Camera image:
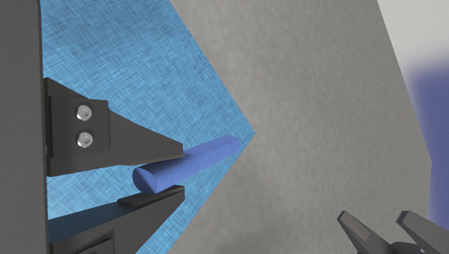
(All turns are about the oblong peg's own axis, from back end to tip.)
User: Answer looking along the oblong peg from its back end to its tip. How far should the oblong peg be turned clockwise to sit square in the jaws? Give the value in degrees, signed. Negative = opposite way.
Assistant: -13.0
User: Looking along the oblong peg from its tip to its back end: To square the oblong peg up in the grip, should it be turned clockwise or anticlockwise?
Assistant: Clockwise
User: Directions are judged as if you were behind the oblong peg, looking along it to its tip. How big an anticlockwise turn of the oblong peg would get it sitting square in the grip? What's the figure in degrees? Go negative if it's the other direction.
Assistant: 13.0
